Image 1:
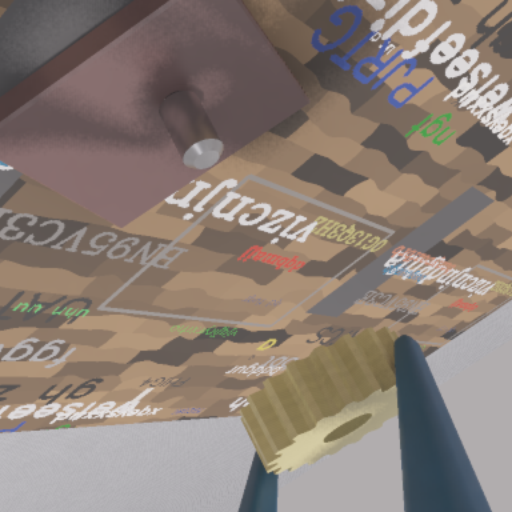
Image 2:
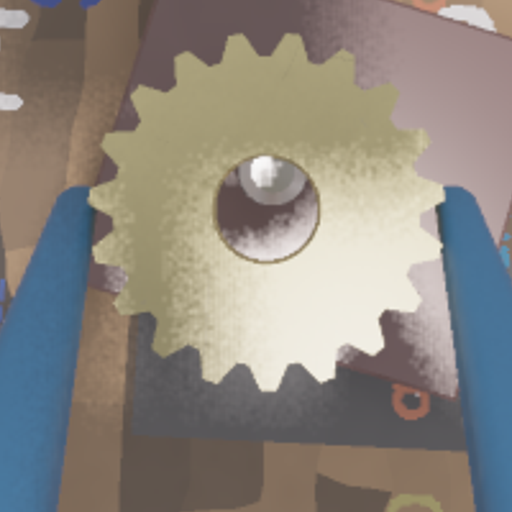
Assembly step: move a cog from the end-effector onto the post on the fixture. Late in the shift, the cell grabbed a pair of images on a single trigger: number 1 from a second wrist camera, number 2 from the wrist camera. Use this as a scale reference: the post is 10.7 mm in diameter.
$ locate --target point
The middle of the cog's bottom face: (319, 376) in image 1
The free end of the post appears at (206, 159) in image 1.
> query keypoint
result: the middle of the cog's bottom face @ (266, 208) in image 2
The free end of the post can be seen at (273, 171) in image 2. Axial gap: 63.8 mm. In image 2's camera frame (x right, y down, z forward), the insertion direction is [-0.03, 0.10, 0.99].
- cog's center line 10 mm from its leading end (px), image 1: (341, 417)
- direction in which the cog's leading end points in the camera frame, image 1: [-0.47, -0.82, 0.33]
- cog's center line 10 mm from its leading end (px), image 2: (266, 209)
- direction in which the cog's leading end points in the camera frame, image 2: [0.00, 0.10, 0.99]
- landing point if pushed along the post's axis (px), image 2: (254, 204)
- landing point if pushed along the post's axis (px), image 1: (200, 147)
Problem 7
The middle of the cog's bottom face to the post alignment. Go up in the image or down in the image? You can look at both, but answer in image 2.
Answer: up
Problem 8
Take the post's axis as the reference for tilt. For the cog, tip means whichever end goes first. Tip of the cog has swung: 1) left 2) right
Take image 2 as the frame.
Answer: 2
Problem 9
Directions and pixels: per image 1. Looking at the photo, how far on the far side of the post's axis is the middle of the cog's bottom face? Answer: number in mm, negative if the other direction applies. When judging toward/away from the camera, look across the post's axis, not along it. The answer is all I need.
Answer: -6
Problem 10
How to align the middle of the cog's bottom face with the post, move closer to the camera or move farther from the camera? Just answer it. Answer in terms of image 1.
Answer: farther
